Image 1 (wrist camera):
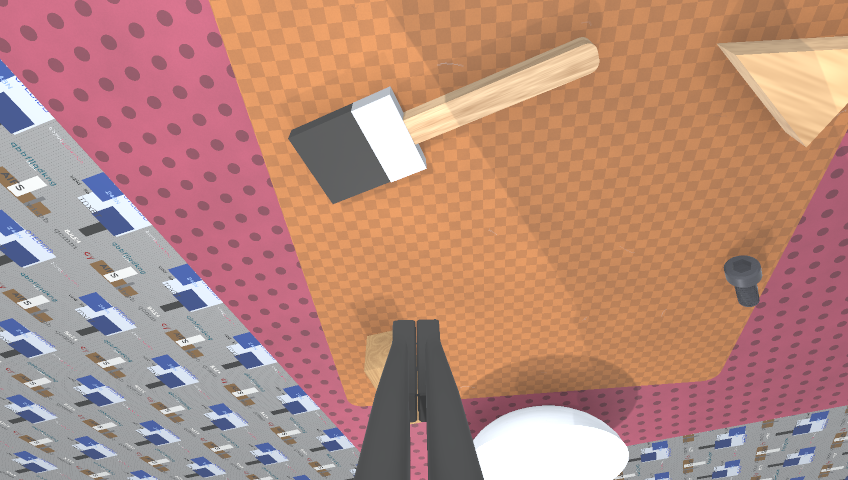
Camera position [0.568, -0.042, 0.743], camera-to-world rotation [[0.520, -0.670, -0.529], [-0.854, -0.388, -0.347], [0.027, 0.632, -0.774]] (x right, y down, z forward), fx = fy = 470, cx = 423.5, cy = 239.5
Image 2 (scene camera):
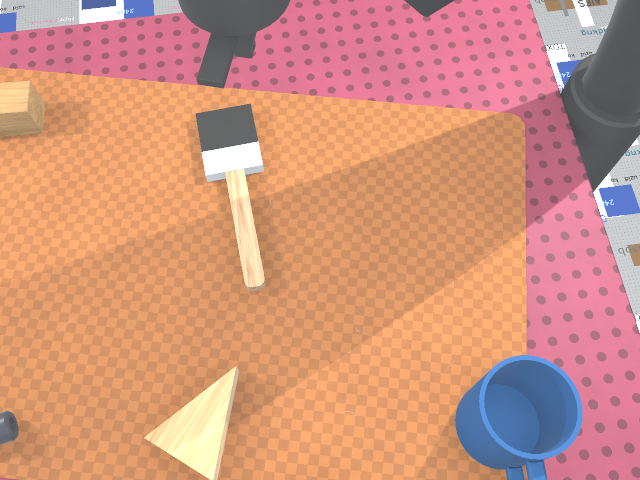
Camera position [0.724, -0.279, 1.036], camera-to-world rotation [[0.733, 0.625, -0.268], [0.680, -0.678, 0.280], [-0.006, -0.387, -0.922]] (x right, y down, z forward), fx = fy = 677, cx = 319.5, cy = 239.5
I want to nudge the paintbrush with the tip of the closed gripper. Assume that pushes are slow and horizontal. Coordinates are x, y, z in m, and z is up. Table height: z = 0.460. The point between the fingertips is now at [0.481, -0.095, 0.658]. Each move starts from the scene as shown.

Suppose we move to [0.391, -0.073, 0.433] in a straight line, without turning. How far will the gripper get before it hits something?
About 0.203 m

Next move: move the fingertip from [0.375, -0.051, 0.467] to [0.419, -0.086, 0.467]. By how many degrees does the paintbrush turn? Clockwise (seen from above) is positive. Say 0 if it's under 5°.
0

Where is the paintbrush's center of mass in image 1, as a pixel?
[409, 128]

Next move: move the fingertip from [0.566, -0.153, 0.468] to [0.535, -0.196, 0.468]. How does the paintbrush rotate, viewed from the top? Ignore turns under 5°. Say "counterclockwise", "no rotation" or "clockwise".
clockwise

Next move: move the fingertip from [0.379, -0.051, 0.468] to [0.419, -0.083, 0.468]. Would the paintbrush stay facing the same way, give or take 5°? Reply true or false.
true

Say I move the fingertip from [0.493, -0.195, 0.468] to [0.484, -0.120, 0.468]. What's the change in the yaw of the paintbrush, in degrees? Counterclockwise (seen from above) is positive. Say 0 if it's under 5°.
19

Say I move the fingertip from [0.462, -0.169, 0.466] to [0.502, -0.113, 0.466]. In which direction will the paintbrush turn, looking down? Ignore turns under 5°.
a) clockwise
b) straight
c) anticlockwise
c

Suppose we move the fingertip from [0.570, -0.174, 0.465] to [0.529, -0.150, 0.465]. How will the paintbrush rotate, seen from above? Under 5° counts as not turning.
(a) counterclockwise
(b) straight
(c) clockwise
b

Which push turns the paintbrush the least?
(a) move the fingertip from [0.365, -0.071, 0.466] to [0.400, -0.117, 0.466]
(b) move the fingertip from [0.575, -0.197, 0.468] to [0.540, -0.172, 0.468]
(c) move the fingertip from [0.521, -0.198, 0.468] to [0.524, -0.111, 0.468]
(b)

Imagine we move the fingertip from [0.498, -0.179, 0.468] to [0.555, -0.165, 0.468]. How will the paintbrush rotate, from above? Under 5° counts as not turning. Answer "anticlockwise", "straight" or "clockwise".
anticlockwise

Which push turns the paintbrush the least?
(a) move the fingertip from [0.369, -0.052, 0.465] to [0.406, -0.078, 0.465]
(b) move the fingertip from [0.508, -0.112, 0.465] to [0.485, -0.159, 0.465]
(a)
